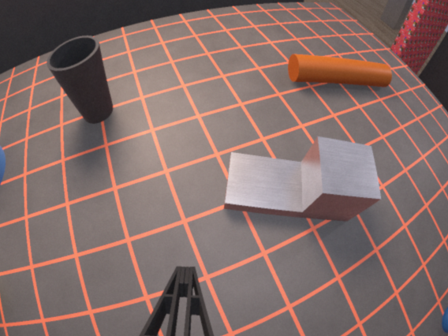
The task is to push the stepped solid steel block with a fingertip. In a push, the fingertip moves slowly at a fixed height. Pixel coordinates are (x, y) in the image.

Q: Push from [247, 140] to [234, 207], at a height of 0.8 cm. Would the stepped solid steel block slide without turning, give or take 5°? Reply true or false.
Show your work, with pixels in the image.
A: In the image, it goes mostly down.
The center of mass is at [317, 183]. Projected to the push's height, it's at [311, 190].
The push's line passes left of the center of mass.
Pushing down, left of the center of mass, turns it counterclockwise.
Answer: false
